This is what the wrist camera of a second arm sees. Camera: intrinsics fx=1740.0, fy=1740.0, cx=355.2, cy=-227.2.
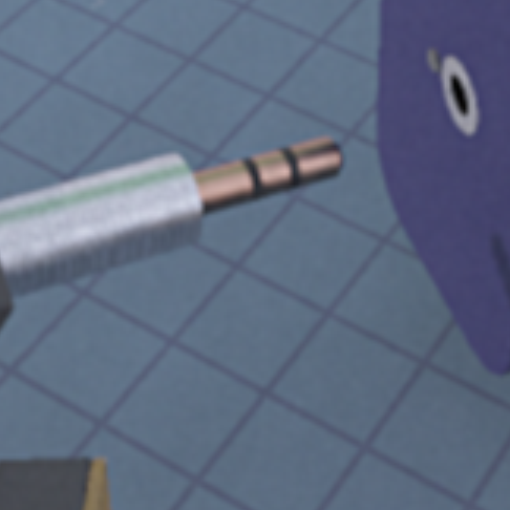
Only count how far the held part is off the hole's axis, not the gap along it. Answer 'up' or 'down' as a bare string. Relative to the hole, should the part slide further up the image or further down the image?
up
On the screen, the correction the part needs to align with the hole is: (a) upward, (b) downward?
(a) upward
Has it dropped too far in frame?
Yes
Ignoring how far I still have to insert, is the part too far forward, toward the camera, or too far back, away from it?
It's too far back.
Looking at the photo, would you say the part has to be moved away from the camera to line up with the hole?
No
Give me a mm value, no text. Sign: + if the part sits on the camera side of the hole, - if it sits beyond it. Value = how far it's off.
-2.2
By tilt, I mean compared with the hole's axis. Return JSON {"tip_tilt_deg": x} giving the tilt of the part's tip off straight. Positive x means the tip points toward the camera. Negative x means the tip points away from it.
{"tip_tilt_deg": -9}
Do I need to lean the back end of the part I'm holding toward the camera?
No.
